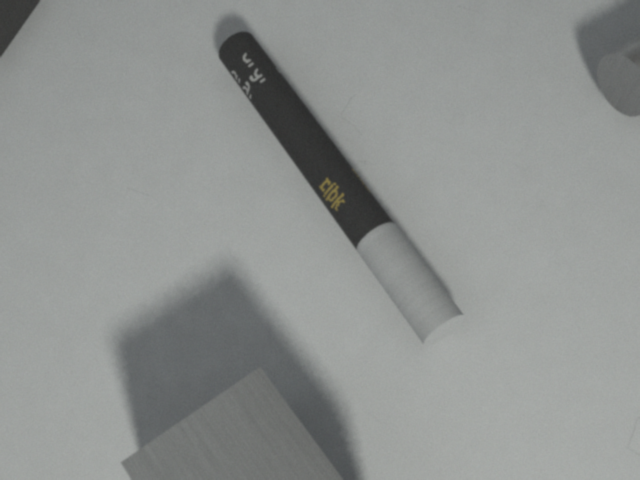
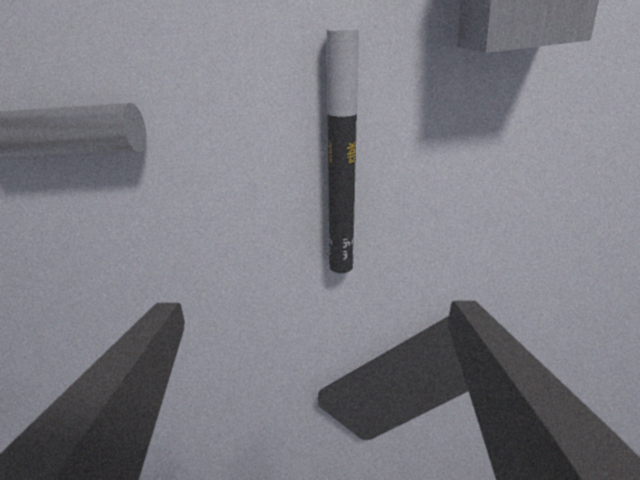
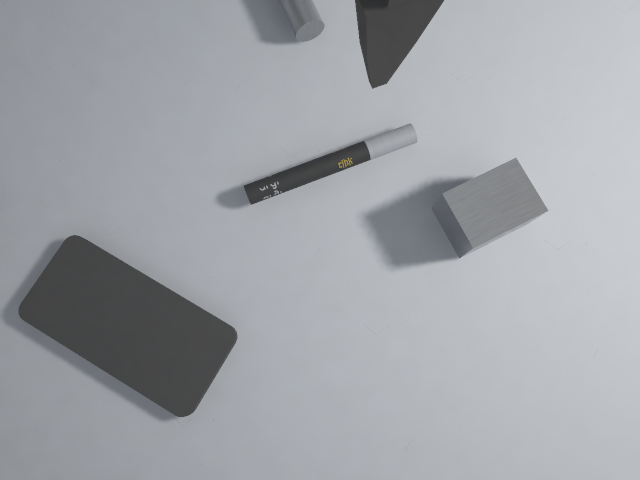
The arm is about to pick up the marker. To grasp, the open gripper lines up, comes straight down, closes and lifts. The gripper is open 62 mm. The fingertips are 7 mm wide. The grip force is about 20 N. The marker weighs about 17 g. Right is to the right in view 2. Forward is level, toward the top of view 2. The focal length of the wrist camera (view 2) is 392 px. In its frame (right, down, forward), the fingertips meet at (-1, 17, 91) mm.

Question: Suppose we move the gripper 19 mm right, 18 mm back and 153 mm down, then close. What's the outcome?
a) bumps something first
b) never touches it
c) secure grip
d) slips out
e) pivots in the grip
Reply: c

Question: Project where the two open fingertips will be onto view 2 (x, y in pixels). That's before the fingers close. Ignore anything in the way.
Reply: (296, 167) and (400, 166)
